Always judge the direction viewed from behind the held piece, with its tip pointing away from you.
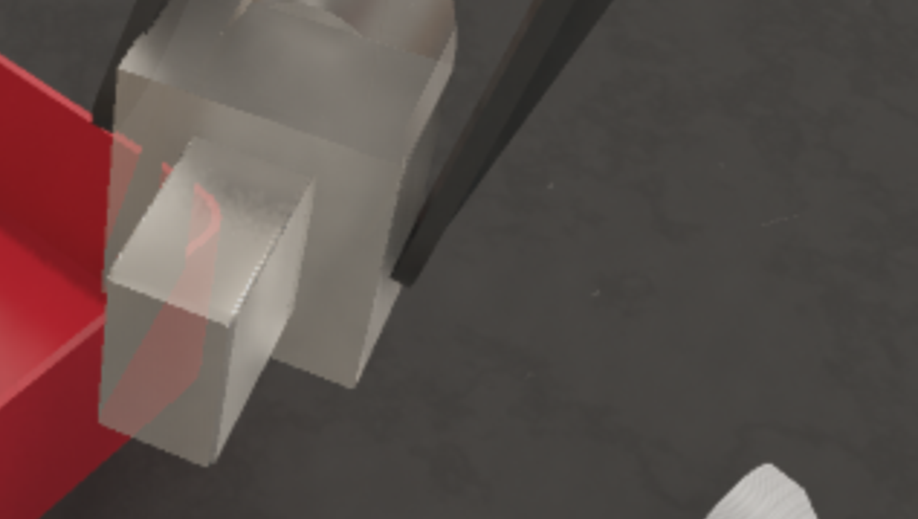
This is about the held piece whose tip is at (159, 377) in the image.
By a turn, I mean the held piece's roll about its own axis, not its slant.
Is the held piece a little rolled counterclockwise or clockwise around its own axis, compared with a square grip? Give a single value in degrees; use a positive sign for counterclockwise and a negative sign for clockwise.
-11
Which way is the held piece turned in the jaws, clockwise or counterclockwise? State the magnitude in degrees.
clockwise, 11 degrees
